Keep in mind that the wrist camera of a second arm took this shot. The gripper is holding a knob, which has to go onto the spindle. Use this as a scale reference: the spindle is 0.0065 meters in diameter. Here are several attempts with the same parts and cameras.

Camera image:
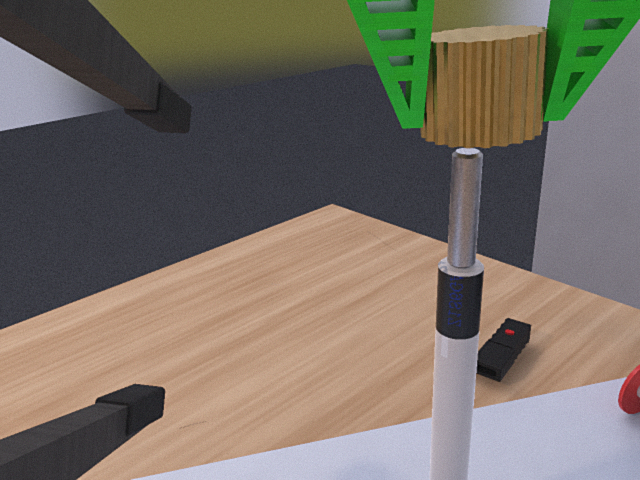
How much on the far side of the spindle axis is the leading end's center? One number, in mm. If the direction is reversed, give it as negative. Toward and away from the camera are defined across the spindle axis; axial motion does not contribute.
-3.6
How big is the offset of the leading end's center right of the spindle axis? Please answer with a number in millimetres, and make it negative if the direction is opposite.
+2.2
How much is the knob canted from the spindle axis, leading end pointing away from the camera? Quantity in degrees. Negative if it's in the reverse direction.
+1
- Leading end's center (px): (479, 131)
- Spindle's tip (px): (467, 151)
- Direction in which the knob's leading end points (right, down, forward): [0.10, 0.90, 0.42]

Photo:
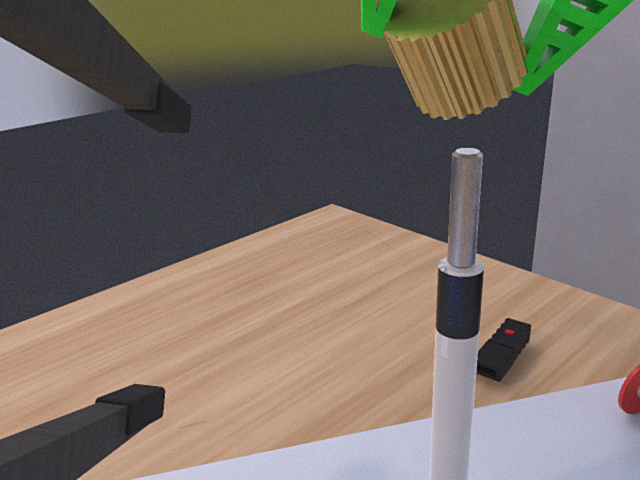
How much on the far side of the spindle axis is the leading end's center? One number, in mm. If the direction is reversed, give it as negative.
+3.3
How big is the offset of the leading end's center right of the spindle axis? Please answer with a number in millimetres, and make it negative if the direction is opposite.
-0.4
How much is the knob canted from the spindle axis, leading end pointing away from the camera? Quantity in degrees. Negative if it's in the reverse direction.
+26
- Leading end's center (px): (469, 80)
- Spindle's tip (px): (467, 151)
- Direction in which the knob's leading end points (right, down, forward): [0.45, 0.61, 0.65]

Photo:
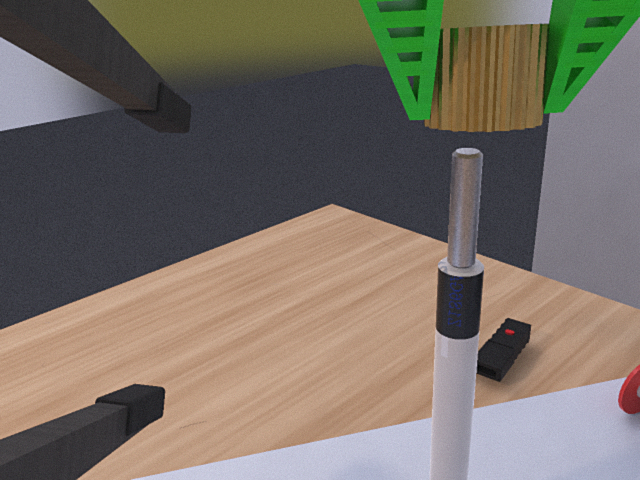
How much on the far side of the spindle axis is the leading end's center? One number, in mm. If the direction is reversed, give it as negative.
+0.7
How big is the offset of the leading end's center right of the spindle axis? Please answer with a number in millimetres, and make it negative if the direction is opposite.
+2.6
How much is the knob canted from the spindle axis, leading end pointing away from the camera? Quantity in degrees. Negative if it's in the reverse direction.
-6
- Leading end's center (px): (481, 123)
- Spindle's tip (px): (467, 151)
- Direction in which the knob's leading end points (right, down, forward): [0.05, 0.95, 0.32]

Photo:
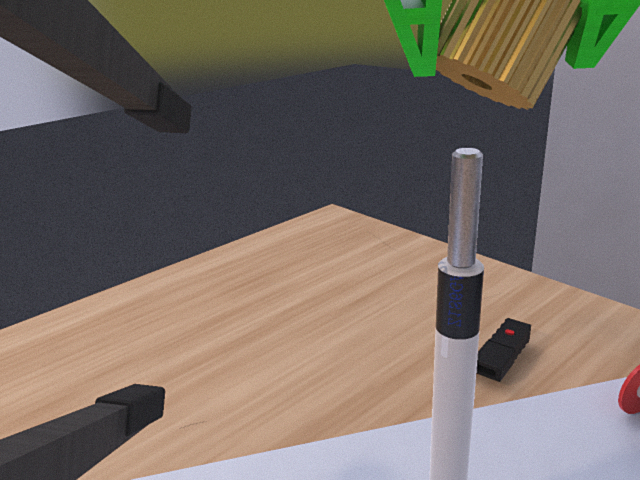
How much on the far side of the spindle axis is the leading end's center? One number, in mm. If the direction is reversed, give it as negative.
-2.7
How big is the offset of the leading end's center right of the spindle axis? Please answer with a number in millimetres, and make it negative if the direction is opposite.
+1.1
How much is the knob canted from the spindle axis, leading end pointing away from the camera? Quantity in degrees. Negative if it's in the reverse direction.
-21
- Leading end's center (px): (477, 82)
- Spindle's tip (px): (467, 151)
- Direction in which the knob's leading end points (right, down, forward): [-0.45, 0.88, 0.16]

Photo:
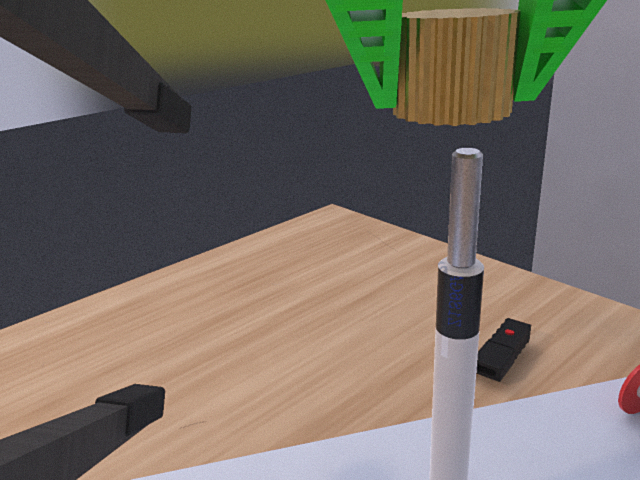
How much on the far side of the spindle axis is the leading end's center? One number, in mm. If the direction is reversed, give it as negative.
-2.0
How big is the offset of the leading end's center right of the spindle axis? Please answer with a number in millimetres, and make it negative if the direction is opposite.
-3.9
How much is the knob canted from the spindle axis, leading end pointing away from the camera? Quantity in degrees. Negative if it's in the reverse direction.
0
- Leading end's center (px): (450, 111)
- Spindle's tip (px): (467, 151)
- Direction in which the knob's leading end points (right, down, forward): [0.05, 0.91, 0.42]

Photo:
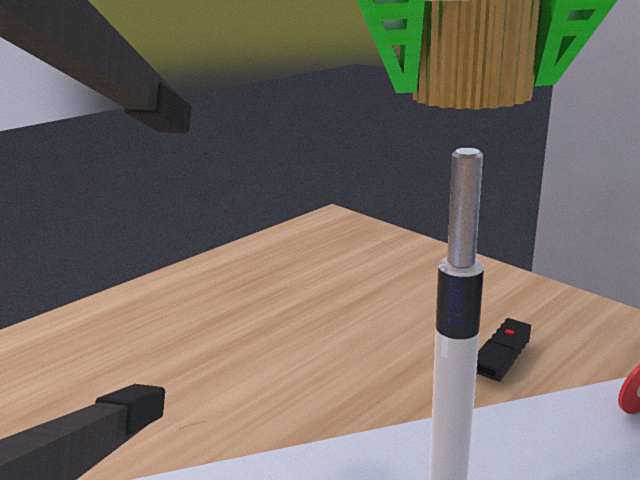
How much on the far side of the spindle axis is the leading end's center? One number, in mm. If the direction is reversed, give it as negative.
0.0
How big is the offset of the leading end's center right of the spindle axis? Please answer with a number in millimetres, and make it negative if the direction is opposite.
0.0
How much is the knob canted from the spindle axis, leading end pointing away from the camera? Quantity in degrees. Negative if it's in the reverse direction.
0
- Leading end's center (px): (470, 96)
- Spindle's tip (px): (467, 151)
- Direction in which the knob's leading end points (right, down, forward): [0.05, 0.91, 0.42]

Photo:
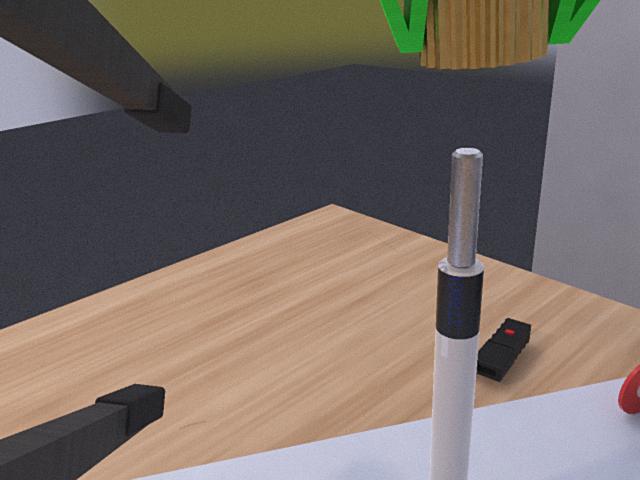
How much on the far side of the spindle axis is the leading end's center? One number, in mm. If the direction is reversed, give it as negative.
-3.6
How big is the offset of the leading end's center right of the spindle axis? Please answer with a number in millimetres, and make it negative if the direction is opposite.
+1.7
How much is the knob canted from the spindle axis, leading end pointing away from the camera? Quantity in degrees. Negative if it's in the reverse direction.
+1
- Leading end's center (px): (482, 57)
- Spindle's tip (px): (467, 151)
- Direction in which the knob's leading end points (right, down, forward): [0.12, 0.90, 0.41]

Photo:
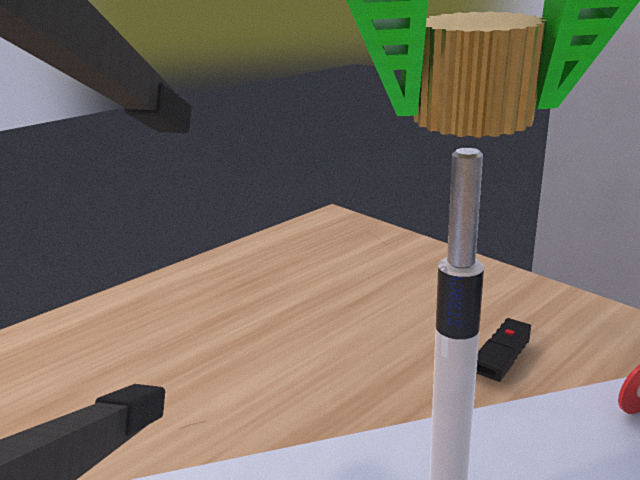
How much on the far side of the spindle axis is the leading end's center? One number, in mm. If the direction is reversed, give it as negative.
-2.0
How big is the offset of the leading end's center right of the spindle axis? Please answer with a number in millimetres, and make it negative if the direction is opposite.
+0.5
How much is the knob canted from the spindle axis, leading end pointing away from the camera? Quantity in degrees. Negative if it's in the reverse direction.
+4
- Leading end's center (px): (472, 118)
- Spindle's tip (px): (467, 151)
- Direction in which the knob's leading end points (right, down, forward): [0.05, 0.88, 0.48]
